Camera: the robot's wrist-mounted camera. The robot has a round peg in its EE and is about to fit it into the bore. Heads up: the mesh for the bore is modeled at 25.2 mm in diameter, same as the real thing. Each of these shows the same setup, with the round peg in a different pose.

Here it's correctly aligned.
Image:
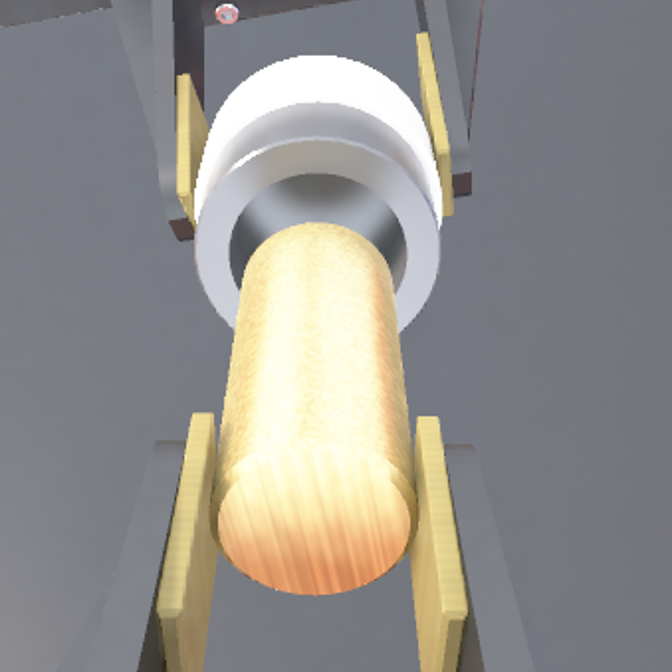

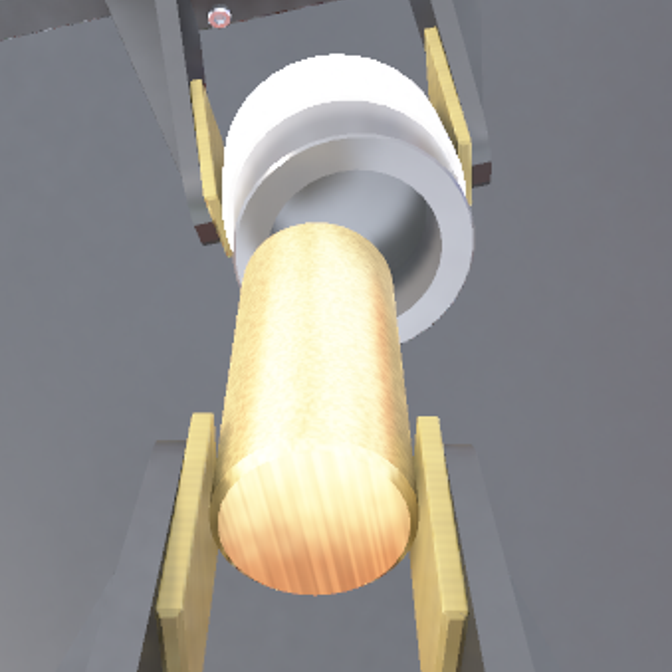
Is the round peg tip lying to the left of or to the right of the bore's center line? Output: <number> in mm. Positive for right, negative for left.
-6.0
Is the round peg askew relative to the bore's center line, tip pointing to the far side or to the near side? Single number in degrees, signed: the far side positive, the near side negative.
1
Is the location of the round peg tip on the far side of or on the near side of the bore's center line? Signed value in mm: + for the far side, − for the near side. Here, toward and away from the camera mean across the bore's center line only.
-1.5
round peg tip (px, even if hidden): (317, 289)
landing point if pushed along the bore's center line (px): (312, 252)
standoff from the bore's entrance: 10.8 mm

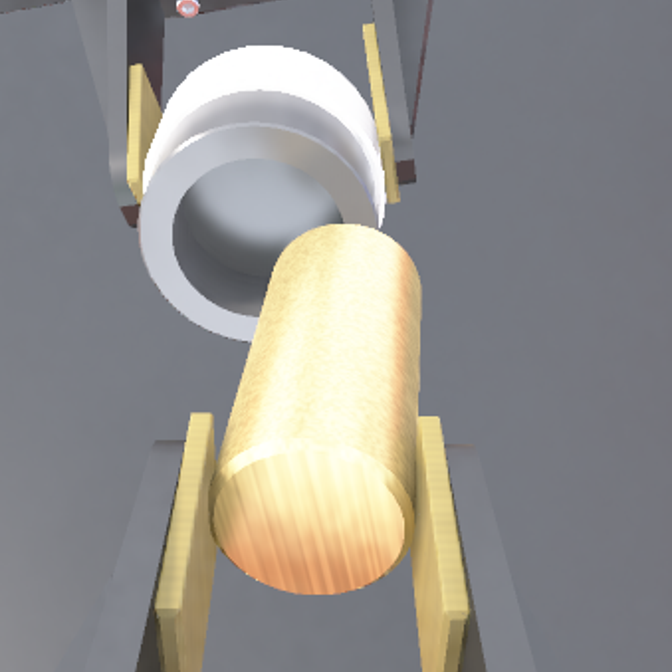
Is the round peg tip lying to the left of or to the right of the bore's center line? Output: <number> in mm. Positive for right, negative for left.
12.4
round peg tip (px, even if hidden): (346, 290)
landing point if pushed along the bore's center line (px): (344, 243)
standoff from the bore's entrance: 14.0 mm

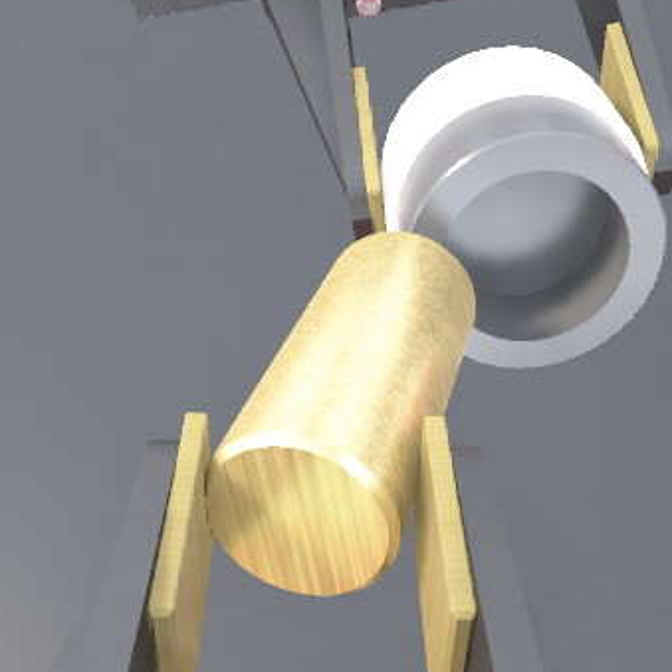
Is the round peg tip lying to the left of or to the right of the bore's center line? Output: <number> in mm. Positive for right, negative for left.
-18.1
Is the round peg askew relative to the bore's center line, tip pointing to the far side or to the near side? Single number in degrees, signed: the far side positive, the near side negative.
6
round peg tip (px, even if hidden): (402, 298)
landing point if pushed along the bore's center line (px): (400, 289)
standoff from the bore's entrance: 2.7 mm

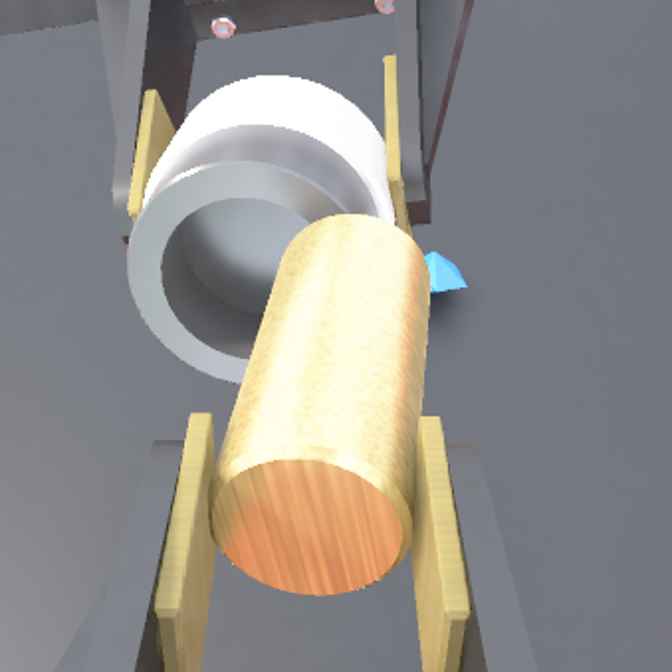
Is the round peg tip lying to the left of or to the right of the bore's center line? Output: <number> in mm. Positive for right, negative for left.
13.6
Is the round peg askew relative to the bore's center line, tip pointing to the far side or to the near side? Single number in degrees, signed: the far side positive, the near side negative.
-3
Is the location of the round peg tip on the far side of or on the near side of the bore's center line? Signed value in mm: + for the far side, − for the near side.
-6.6
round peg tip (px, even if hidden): (355, 279)
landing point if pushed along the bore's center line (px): (357, 267)
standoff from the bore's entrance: 3.6 mm

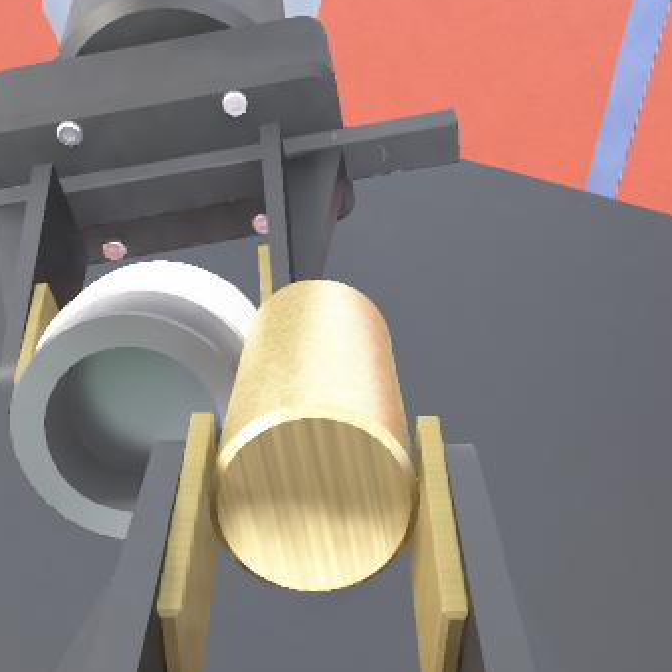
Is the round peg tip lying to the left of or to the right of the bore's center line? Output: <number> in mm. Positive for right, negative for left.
21.1
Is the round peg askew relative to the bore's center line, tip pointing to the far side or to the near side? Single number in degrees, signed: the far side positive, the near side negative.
-3
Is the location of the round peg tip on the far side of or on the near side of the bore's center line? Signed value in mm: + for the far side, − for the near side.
-20.1
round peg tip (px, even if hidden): (318, 349)
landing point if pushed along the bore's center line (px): (318, 347)
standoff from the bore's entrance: 0.7 mm

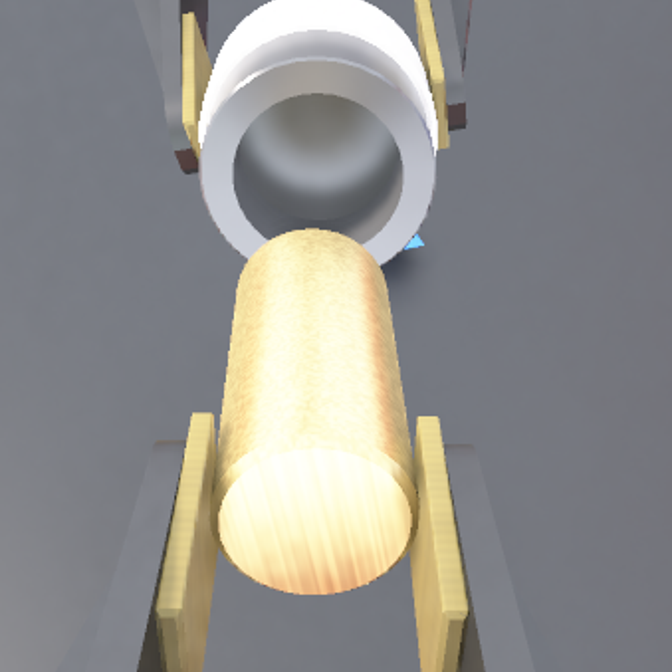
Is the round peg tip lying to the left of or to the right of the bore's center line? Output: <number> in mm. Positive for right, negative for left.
-0.5
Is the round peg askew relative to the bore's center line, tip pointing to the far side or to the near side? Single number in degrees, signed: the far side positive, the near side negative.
2
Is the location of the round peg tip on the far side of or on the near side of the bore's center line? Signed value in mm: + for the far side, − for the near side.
7.8
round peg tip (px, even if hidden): (312, 295)
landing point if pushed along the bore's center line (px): (314, 227)
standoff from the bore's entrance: 21.3 mm

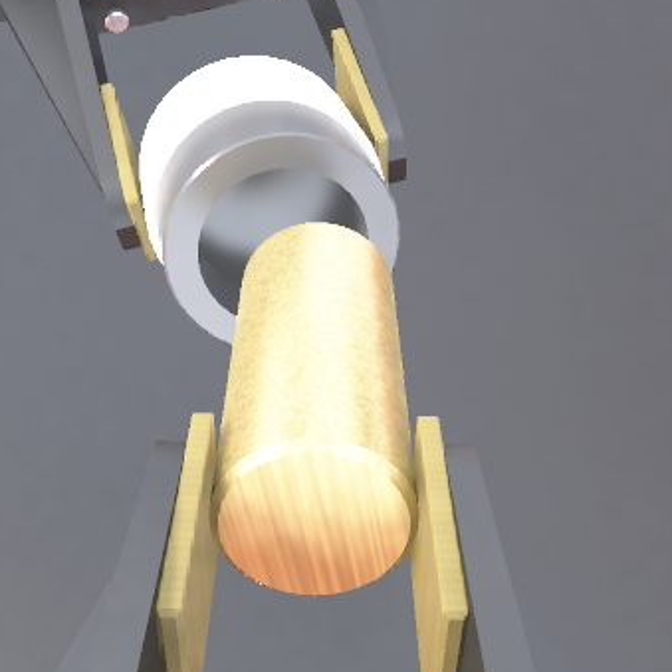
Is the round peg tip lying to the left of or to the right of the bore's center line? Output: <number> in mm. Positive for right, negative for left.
2.3
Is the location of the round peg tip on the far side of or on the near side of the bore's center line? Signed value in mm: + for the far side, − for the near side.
-0.4
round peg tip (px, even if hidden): (317, 289)
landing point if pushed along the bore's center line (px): (298, 243)
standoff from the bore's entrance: 14.2 mm
